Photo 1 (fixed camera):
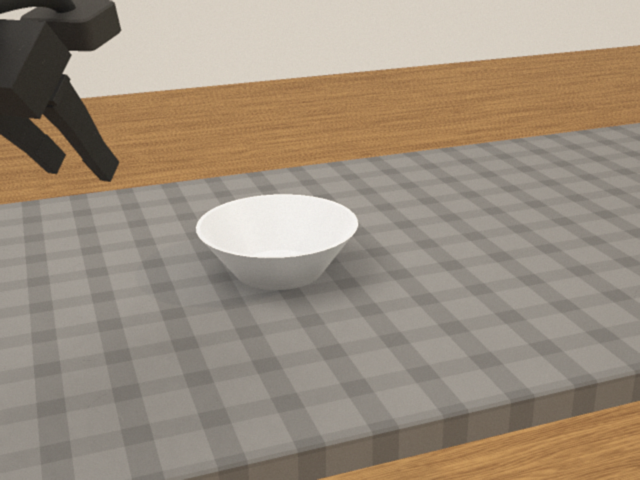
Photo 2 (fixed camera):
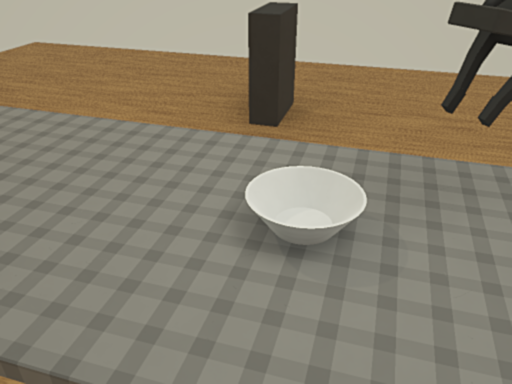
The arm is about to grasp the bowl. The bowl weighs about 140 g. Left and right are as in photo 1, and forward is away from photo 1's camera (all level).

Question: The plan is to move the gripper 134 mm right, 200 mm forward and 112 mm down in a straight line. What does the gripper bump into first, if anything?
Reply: The bowl
